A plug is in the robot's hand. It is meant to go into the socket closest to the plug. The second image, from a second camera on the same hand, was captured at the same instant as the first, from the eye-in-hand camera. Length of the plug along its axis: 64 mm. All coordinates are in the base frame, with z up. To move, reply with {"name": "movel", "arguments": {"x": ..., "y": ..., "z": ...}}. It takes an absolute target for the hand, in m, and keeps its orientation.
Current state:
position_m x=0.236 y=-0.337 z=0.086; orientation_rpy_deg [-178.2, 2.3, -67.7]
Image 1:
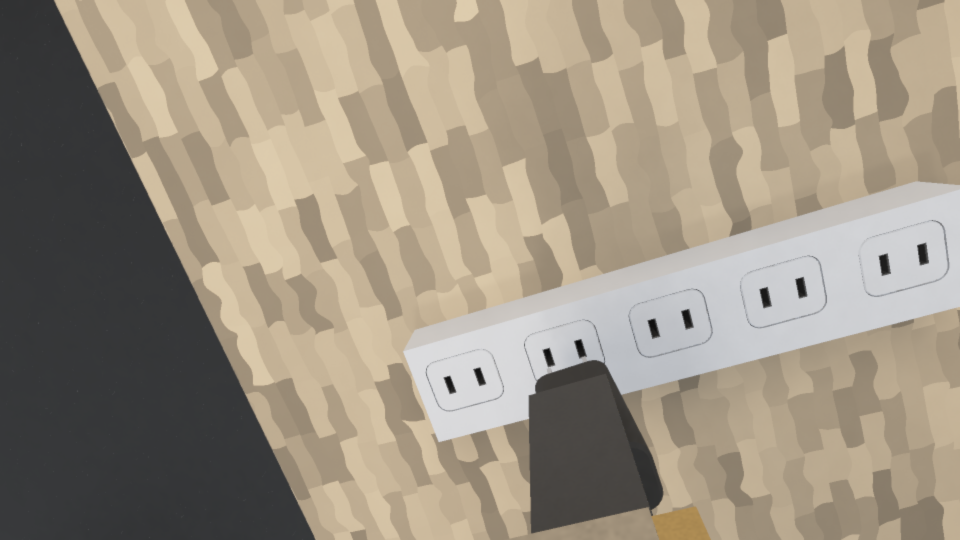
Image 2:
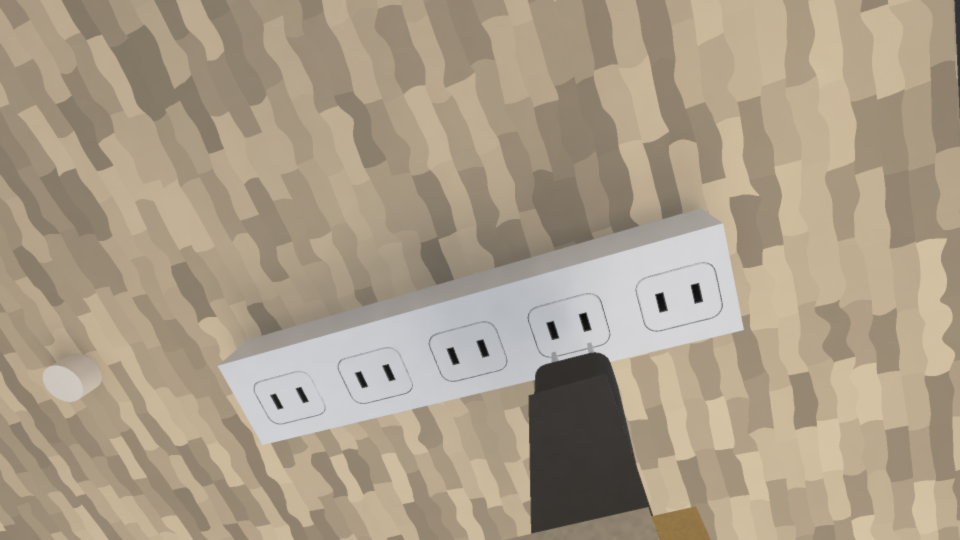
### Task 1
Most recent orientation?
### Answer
[-178.2, 2.3, -67.7]
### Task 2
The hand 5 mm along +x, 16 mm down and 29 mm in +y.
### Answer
{"name": "movel", "arguments": {"x": 0.241, "y": -0.308, "z": 0.070}}
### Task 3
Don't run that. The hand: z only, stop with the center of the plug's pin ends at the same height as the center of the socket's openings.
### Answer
{"name": "movel", "arguments": {"x": 0.236, "y": -0.337, "z": 0.068}}
